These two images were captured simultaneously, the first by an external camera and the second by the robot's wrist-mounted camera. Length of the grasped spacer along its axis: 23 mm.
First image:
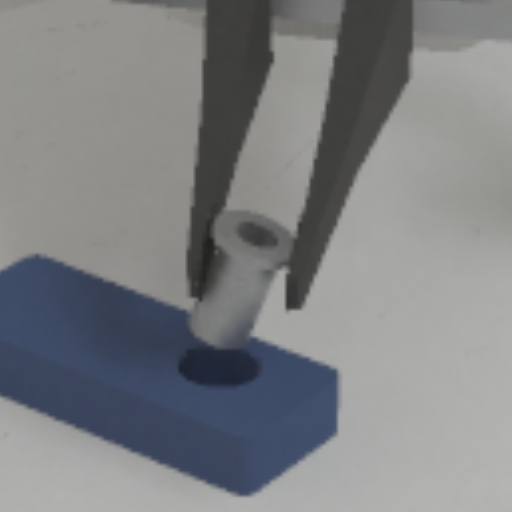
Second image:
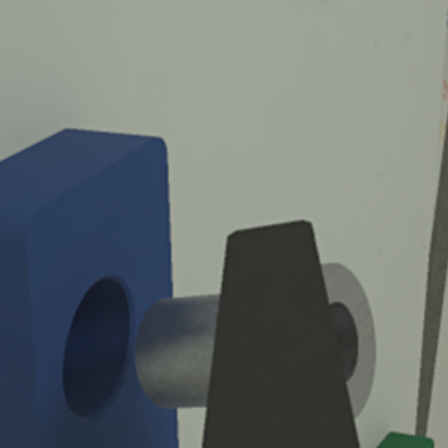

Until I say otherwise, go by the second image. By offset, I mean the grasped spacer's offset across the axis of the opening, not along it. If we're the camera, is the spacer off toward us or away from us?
away from us

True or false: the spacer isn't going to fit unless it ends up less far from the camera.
True

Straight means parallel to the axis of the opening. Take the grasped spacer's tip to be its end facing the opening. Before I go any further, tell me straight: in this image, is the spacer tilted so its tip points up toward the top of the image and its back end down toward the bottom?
No

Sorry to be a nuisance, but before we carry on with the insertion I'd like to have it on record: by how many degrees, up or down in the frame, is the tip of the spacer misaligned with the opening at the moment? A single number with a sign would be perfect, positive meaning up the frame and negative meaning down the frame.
-10°

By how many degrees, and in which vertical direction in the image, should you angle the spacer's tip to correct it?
10° up

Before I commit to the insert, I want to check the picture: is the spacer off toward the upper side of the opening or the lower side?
It's off toward the upper side in the picture.

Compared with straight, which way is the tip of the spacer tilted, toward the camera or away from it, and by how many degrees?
Away from the camera, 15°
